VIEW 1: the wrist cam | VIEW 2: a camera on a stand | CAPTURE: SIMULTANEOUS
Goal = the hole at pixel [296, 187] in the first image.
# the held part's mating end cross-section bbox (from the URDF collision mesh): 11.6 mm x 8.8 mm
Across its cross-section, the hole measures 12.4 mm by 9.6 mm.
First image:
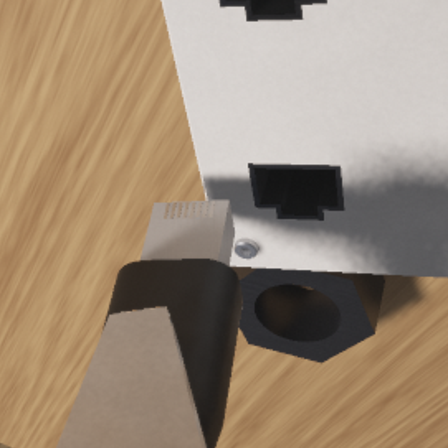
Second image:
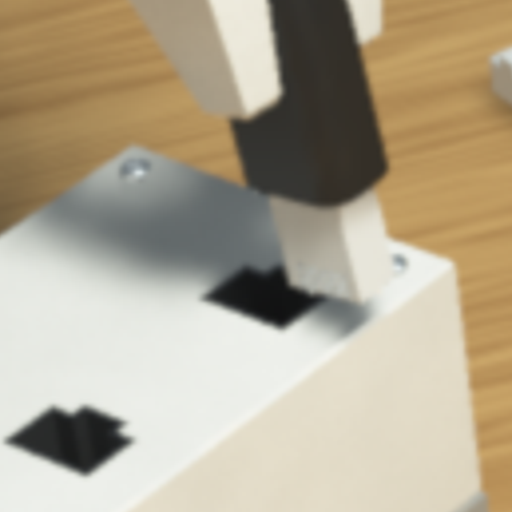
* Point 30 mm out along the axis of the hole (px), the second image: (234, 92)
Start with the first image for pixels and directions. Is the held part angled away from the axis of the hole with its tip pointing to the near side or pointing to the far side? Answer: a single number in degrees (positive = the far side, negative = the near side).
4
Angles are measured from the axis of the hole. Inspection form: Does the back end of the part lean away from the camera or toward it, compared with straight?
The back end leans 4° toward the camera.
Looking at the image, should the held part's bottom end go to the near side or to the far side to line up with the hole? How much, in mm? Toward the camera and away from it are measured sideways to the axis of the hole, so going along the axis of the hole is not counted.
Near side, 4.8 mm
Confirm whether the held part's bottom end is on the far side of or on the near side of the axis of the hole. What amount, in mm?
Far side, 4.8 mm
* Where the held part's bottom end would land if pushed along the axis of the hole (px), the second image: (350, 332)
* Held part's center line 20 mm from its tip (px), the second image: (308, 142)
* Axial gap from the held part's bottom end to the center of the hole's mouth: 7.4 mm
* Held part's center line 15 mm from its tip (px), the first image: (180, 287)
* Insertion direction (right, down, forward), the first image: [0.26, -0.80, 0.54]
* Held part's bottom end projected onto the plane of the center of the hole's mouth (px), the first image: (206, 183)
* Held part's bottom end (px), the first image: (195, 216)
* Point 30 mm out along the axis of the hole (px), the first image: (255, 337)
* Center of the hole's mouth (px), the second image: (264, 298)
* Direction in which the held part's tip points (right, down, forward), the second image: [0.18, 0.82, 0.54]
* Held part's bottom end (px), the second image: (343, 282)
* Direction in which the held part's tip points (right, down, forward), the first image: [0.16, -0.79, 0.60]
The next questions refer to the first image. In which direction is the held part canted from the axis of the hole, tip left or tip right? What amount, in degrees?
Left, 5°
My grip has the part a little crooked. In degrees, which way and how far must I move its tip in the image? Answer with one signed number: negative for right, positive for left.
-5°
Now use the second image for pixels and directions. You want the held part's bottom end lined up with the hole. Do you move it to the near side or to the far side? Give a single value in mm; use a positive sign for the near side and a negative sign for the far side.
-10.3
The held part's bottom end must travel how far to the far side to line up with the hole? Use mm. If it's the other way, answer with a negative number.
10.3
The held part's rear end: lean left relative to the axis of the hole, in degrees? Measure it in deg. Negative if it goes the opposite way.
6
